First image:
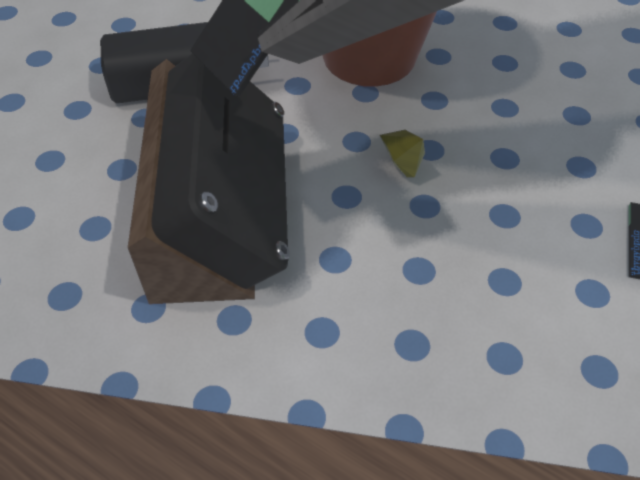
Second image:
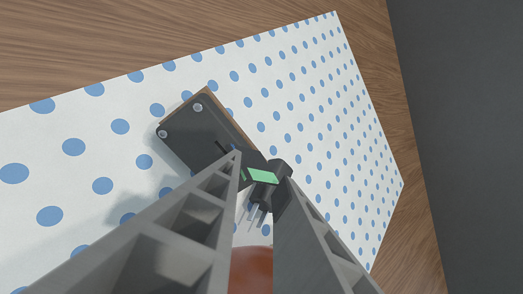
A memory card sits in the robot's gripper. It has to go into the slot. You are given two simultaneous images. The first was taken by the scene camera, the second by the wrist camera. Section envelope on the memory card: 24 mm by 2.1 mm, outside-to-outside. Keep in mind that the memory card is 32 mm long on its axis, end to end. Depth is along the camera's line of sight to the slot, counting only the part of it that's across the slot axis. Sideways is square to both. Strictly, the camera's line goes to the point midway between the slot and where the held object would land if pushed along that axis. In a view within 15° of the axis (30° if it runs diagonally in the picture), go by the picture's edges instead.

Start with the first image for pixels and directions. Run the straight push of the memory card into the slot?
Not yet. Tilt the memory card's back end 20° down in the image and 15° towards the camera, pivoting on its leading end. Twist it 25° clockwise, as seen from its back end. Move the memory card 15 mm down in the image and 9 mm away from the camera. Then push it straight in.
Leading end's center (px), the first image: (213, 73)
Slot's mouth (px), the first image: (226, 124)
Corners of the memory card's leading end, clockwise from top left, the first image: (189, 50), (194, 52), (239, 97), (234, 95)
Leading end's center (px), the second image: (244, 148)
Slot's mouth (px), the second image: (226, 153)
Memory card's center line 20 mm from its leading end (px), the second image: (255, 168)
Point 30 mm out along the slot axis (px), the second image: (220, 176)
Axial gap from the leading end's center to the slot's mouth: 12 mm
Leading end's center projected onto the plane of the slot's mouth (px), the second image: (245, 141)
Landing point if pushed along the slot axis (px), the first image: (186, 93)

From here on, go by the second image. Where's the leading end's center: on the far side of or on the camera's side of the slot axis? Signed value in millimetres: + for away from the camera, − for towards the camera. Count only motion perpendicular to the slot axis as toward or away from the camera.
-13

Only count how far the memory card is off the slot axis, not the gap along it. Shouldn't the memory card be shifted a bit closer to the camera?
No
